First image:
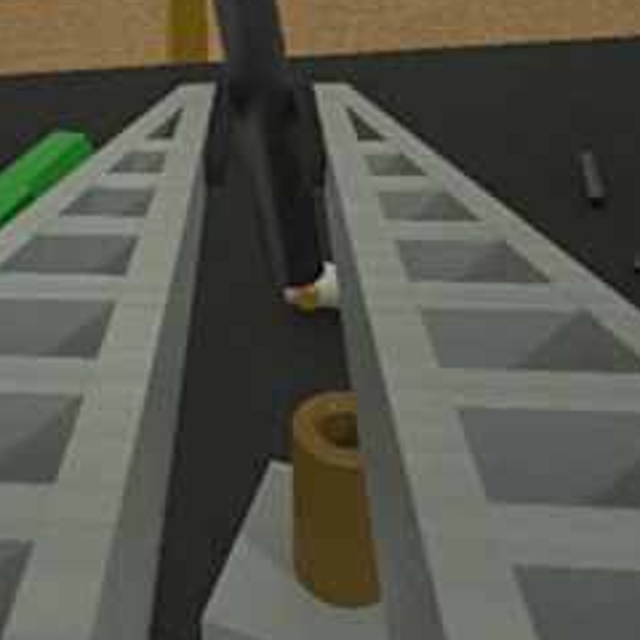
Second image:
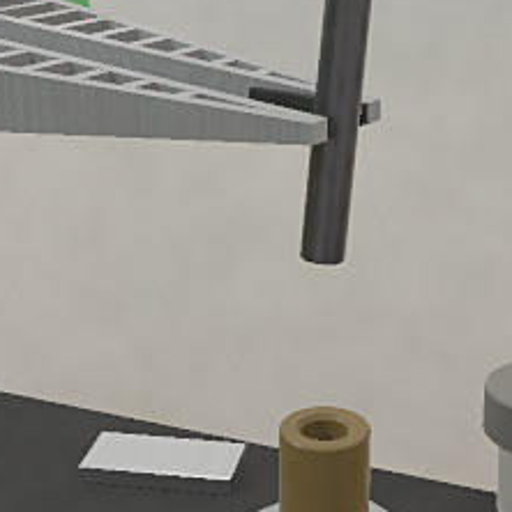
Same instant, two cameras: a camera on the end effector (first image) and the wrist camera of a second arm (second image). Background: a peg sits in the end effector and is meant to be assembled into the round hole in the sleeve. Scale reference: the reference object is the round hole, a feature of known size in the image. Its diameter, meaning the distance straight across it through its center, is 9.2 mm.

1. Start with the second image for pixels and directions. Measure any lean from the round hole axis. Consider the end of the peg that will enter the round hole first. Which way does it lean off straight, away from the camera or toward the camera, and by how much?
Toward the camera, 8°

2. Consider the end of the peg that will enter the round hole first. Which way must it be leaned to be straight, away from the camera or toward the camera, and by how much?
Away from the camera, 8°

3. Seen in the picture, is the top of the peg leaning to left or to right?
right

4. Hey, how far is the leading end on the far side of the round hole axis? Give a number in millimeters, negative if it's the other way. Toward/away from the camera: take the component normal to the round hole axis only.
11

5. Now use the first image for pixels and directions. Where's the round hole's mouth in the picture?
(346, 425)

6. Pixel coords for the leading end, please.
(296, 275)

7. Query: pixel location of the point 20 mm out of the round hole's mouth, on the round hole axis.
(349, 315)

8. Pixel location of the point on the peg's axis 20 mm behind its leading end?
(273, 151)

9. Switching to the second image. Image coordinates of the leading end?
(322, 260)

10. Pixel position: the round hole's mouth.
(324, 426)

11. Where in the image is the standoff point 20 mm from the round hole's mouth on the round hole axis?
(325, 331)

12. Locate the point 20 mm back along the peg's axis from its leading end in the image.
(332, 157)

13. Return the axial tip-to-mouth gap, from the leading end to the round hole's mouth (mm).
30

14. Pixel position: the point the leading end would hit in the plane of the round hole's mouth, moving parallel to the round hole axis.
(321, 401)

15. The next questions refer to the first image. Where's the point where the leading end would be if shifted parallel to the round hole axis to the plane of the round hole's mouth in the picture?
(296, 451)
